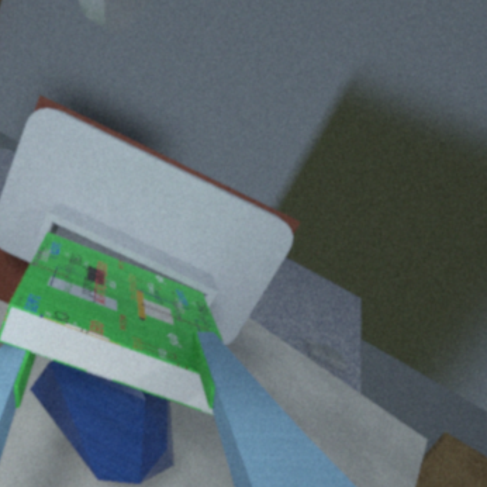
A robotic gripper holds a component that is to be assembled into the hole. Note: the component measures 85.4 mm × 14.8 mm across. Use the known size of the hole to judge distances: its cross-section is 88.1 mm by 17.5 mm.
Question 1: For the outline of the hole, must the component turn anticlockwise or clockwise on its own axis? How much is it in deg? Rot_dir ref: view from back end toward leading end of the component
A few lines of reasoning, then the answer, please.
Across its leading end, its midline runs from (42, 244) to (196, 304)
Matched to the hole, that would run from (43, 242) to (195, 306)
So it's rolled about 2° anticlockwise
So: Clockwise, 2°
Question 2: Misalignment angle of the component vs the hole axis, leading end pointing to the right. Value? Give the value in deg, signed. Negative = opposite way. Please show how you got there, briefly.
Leading end at (121, 275)
50 mm back along its center line: (122, 317)
If it were straight, that would be at (109, 311)
The difference has a component of 14.4 px to the right
At about 2.41 px/mm, that's 14.4 / 2.41 = 6.0 mm
Its back end leans asin(6.0 / 50) = 7° that way, so its leading end points to the left
So: -7
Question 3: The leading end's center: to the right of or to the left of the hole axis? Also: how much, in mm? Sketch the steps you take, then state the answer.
Leading end at (121, 275), hole at (123, 274)
Gap along the axis ≈ 6.0 mm
Pushed straight in, it lands at (122, 272)
Its miss has a component of 1.4 px to the left
Scale that way ≈ 1.9 px/mm
Offset = 1.4 / 1.9 = 0.7 mm
So: Left, 0.7 mm
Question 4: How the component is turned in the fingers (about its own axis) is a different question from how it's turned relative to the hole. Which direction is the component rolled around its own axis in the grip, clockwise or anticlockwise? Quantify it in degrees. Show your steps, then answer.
Across its leading end, its midline runs from (42, 244) to (196, 304)
Square in the fingers, that would run from (38, 274) to (204, 276)
So it's rolled about 22° clockwise
So: Clockwise, 22°
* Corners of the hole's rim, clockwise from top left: (52, 223), (206, 295), (190, 322), (40, 253)
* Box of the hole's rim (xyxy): [40, 223, 206, 322]
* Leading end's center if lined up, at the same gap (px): (122, 277)
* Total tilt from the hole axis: 7°
